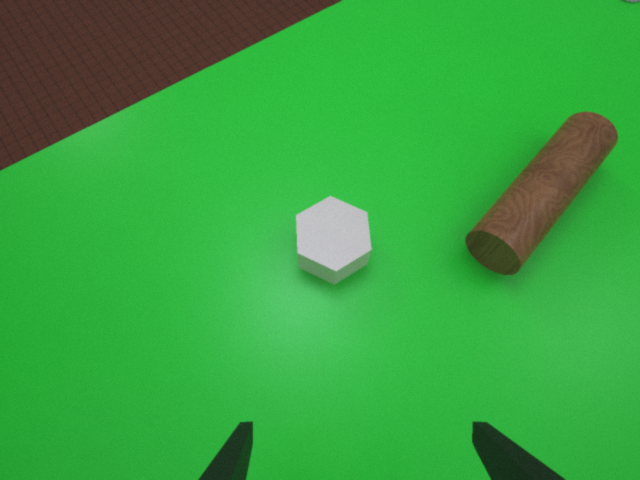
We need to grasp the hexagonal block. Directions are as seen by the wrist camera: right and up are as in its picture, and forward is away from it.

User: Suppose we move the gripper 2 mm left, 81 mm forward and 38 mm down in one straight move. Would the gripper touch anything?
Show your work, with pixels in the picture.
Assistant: Path of the gripper's tip: (363, 431) to (343, 439)
Height above the table: 86 mm to -4 mm
After 85 mm, a finger hits the table at (417, 445).
Answer: Yes
